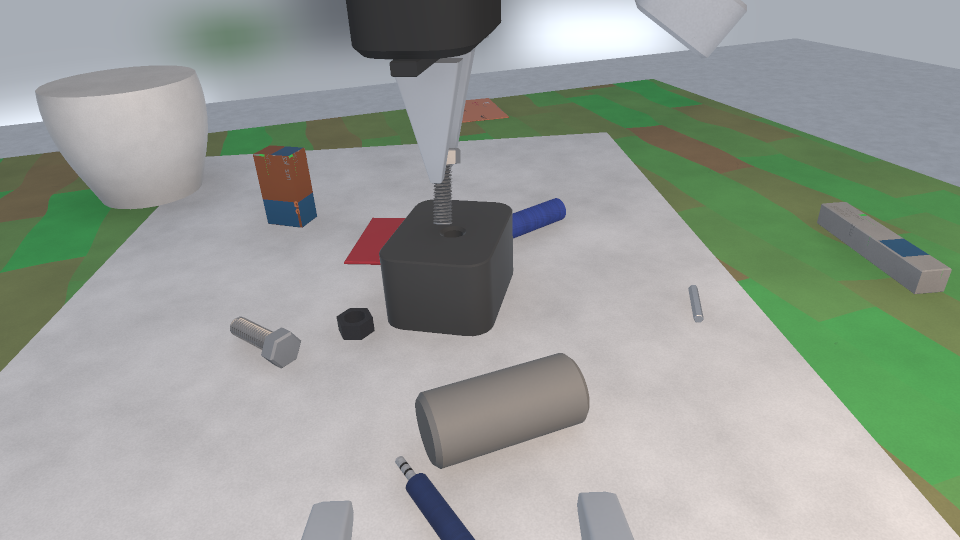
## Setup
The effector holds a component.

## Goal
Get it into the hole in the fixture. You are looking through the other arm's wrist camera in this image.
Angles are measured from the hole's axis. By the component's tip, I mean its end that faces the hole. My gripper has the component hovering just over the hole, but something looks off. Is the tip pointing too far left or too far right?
Too far left.
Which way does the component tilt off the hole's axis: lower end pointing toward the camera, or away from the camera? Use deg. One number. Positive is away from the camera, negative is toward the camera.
-17
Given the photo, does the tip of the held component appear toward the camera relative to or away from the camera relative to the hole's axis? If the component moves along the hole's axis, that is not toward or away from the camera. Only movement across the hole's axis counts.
Away
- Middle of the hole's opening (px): (452,231)
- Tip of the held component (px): (442,223)
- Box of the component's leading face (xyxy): [433, 222, 452, 224]
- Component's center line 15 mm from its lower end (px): (442,193)
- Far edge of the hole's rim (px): (452,227)
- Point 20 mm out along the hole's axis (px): (450,195)
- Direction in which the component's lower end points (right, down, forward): [-0.01, 0.98, 0.20]
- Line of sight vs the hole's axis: 65 degrees
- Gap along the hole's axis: 4 mm
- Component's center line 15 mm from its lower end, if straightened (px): (440,196)
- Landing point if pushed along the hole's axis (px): (443,230)
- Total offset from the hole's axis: 5 mm
